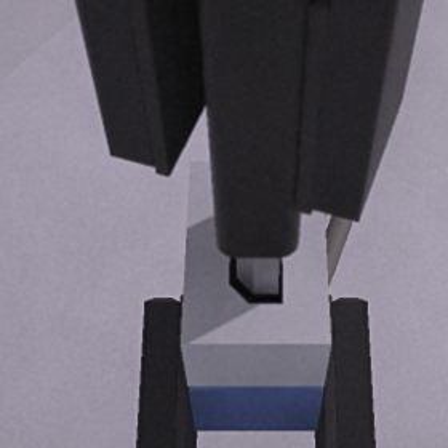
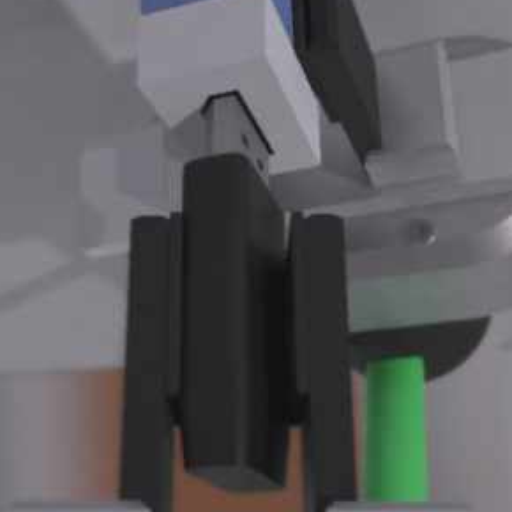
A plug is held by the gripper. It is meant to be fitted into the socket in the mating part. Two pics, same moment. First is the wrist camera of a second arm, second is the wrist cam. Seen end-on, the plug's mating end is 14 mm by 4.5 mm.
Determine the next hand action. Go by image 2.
It's lined up and straight, so guide it straight in.
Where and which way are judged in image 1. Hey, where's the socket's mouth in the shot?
[255, 246]
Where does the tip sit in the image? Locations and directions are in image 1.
[257, 243]
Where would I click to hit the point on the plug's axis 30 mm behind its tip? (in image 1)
[257, 12]
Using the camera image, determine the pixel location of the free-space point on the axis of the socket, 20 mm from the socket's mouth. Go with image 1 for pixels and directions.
[255, 112]
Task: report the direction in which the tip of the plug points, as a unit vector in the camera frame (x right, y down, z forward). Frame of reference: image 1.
[0.00, 0.46, 0.89]
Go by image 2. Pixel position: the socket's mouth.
[235, 128]
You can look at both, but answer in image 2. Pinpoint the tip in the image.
[235, 127]
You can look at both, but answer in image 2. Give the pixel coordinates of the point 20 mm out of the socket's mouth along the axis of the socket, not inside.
[236, 270]
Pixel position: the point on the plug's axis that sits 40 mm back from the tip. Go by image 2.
[237, 434]
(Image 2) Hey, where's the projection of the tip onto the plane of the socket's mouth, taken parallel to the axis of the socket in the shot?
[235, 126]
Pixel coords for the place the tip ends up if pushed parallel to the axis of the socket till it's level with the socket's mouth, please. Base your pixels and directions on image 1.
[257, 244]
